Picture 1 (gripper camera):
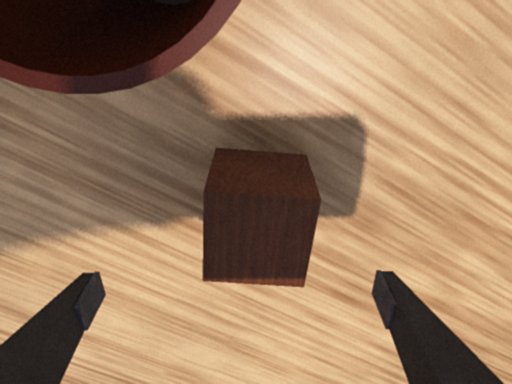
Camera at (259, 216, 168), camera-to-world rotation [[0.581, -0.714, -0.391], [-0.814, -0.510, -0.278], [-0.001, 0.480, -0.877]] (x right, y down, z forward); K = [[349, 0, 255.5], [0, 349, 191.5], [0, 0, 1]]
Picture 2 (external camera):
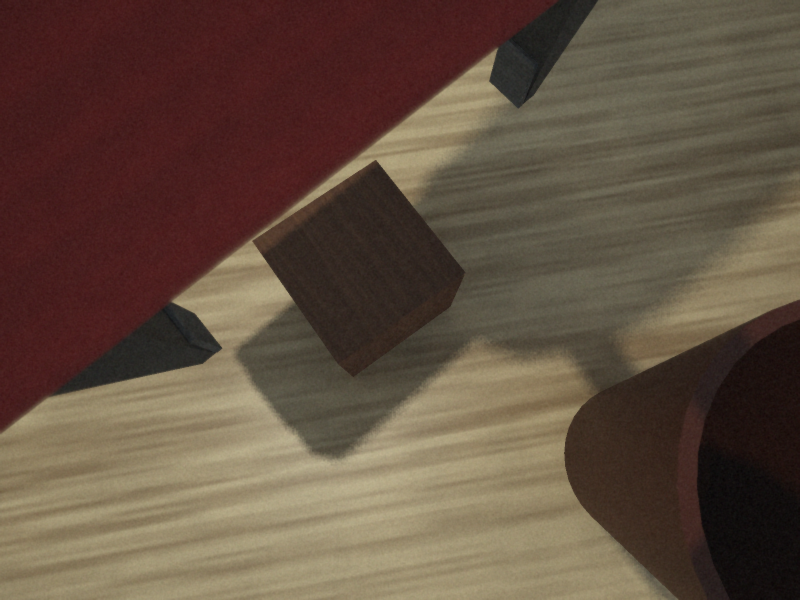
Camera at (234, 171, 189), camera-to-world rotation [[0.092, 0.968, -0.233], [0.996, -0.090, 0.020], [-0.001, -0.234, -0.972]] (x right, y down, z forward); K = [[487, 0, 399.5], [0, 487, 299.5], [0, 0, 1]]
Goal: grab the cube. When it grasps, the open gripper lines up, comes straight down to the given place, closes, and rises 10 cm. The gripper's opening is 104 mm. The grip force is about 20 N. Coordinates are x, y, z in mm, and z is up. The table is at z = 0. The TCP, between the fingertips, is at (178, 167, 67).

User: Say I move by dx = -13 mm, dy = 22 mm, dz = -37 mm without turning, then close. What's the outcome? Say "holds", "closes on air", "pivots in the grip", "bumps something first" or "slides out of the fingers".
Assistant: bumps something first
